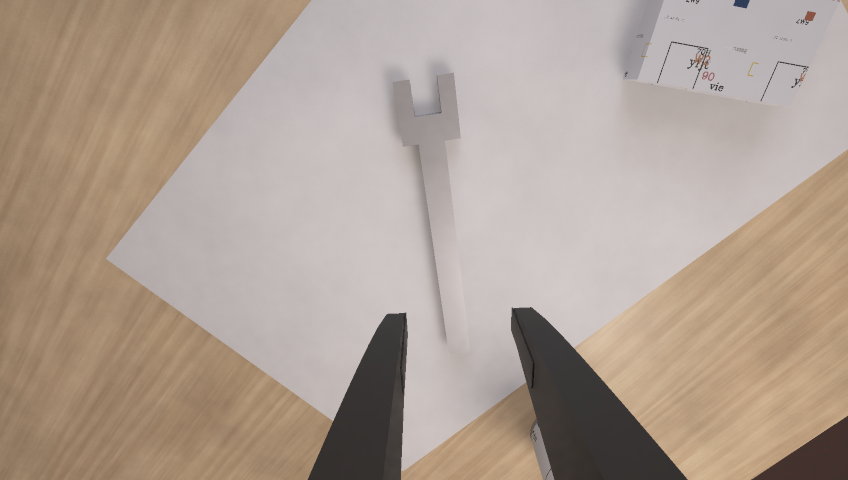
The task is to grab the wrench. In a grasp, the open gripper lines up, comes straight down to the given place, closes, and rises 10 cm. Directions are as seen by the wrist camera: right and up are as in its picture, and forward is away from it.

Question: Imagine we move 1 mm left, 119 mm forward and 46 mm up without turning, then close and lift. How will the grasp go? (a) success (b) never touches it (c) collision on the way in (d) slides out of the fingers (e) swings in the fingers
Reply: a

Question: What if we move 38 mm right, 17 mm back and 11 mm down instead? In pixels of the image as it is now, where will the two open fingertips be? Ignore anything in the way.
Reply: (505, 361) and (621, 356)

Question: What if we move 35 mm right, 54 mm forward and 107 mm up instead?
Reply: (474, 110) and (554, 106)

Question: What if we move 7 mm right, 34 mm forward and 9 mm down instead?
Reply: (422, 326) and (509, 322)

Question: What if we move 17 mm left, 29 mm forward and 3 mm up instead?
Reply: (374, 305) and (463, 301)
